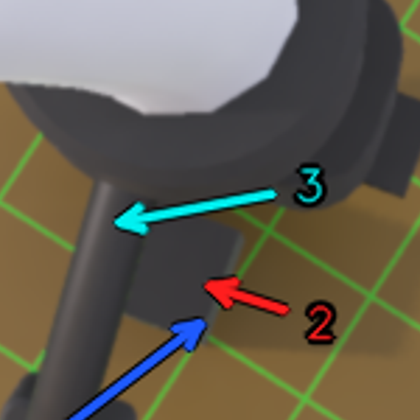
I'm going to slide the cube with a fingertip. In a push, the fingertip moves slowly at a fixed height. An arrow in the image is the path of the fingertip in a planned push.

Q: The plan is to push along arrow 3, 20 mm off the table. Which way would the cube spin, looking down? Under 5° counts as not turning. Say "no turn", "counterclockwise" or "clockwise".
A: counterclockwise
